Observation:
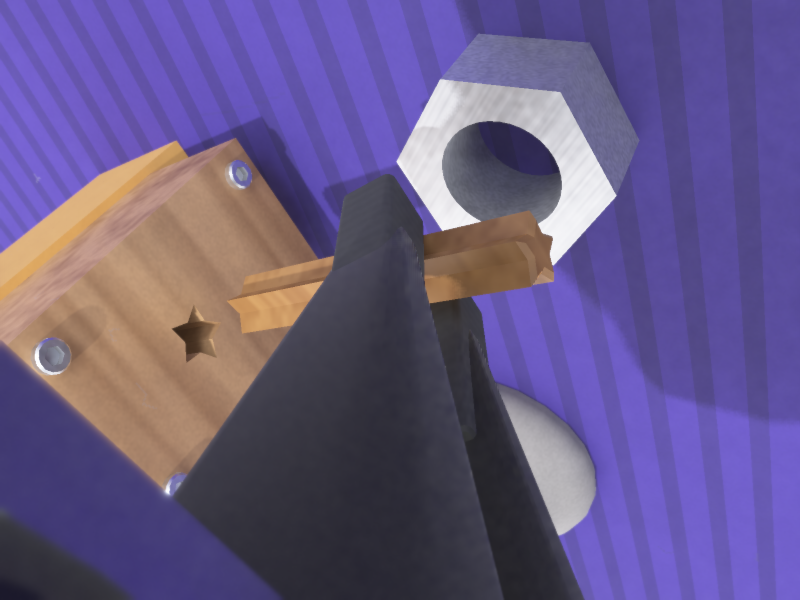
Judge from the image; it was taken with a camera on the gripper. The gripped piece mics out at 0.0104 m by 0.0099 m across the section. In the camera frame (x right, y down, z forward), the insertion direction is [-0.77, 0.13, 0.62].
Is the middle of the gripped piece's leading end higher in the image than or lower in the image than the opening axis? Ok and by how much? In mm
Higher, 3.4 mm

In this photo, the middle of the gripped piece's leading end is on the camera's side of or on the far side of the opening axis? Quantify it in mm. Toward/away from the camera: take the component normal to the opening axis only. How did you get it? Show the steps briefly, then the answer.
Tip at [248, 306], opening at [198, 335]
Gap along the axis ≈ 7.8 mm
Pushed straight in, it lands at [221, 312]
Its miss has a component of 27.3 px away from the camera
Scale that way ≈ 4.47 px/mm
Offset = 27.3 / 4.47 = 6.1 mm
So: Far side, 6.1 mm

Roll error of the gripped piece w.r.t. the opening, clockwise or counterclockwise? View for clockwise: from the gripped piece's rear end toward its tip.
Counterclockwise
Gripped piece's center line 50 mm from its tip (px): [481, 261]
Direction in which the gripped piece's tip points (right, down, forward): [-0.77, 0.13, 0.62]
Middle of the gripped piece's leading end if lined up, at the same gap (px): [225, 330]
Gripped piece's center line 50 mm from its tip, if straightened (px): [481, 261]
